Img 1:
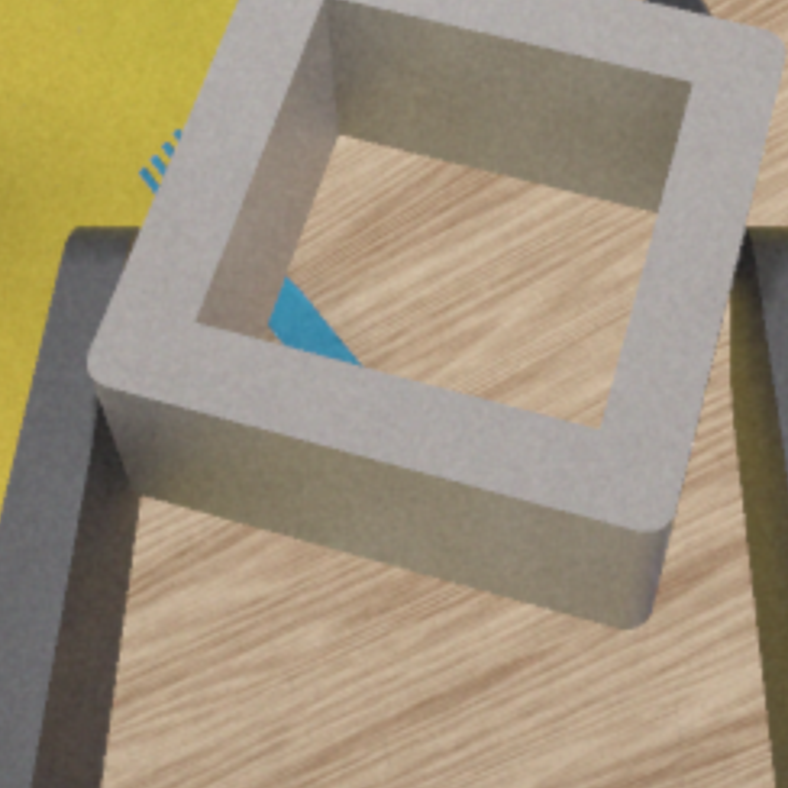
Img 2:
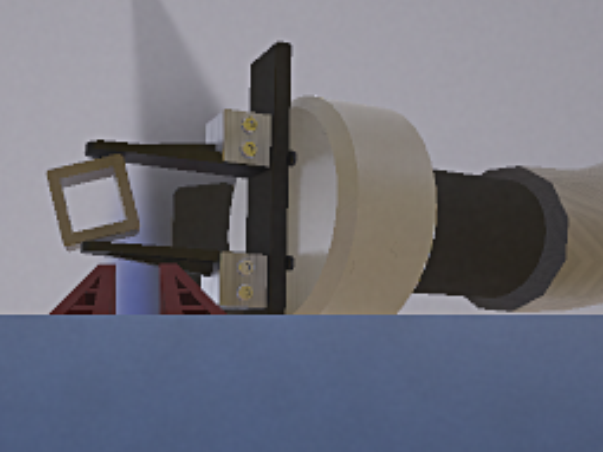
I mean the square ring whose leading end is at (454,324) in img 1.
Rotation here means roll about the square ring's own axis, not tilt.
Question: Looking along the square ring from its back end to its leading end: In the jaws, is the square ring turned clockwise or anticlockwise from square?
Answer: Clockwise

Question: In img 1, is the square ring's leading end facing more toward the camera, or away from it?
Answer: Away

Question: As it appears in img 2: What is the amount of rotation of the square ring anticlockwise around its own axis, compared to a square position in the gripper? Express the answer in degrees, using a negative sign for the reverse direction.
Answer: +16

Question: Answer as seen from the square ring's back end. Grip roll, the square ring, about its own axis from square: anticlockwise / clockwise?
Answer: Clockwise

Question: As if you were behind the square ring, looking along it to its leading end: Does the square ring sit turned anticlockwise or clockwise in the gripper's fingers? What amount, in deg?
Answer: 16 deg clockwise
